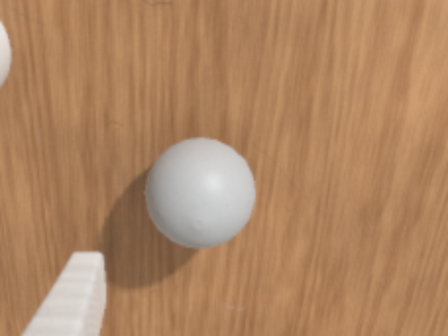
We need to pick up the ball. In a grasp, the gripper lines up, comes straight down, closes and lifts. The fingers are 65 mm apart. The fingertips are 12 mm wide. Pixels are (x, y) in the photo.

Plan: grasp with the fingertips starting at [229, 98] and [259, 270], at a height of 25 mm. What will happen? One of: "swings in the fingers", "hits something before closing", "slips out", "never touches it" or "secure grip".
slips out
